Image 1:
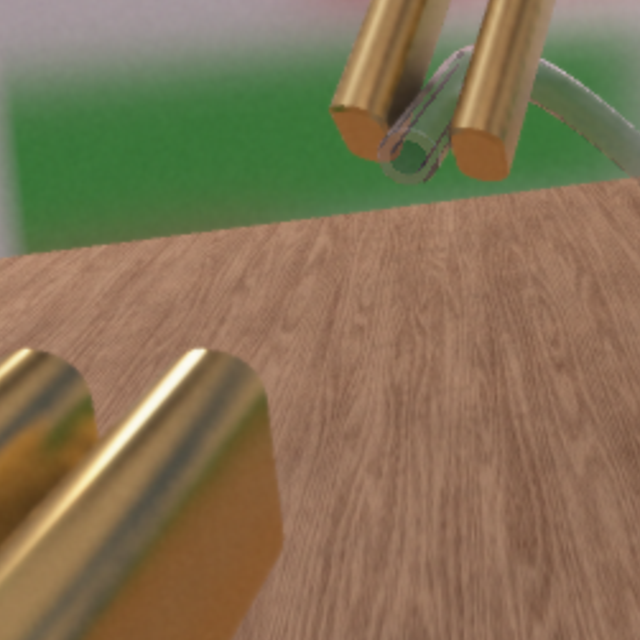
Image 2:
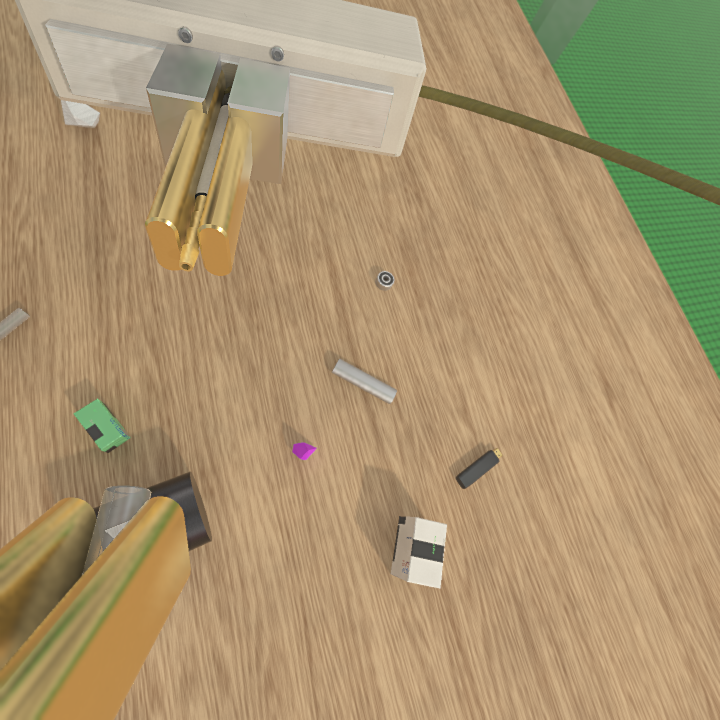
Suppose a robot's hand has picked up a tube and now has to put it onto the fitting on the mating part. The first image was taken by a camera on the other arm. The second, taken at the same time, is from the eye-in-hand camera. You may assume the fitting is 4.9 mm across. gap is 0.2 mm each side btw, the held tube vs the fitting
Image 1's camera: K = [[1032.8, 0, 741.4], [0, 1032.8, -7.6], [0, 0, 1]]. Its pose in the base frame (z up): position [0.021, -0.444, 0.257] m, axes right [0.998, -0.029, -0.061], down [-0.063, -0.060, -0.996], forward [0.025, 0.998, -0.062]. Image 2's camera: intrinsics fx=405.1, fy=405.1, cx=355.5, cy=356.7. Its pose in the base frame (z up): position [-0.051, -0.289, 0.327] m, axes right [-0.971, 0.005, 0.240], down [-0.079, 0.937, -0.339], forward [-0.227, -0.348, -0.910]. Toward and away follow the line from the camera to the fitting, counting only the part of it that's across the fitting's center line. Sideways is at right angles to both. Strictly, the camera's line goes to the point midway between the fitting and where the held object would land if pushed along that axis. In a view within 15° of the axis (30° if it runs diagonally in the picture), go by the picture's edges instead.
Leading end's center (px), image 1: (408, 157)
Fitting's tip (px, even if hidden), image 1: (183, 407)
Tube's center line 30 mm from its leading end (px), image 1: (455, 90)
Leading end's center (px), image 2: (128, 490)
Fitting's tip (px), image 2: (186, 266)
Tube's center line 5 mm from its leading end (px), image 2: (122, 514)
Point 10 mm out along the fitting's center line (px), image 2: (178, 293)
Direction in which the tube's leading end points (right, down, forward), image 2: [-0.05, -0.86, 0.51]
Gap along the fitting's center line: 62.3 mm
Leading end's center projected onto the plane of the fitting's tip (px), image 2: (187, 272)
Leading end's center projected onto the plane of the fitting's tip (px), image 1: (186, 430)

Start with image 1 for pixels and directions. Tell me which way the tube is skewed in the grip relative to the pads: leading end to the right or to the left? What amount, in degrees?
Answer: Right, 2°

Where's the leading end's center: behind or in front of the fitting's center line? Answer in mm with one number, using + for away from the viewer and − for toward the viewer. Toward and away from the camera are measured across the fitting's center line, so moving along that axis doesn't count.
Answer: 1.8

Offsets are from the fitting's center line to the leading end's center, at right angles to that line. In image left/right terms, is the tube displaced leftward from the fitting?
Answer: No

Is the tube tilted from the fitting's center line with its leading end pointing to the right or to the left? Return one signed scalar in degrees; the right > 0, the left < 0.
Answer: 2

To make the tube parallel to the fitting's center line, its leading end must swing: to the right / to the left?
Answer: Left

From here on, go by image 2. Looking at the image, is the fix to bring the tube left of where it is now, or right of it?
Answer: The fix is to bring it left.

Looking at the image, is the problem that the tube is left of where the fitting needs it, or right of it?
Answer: It's right of it.
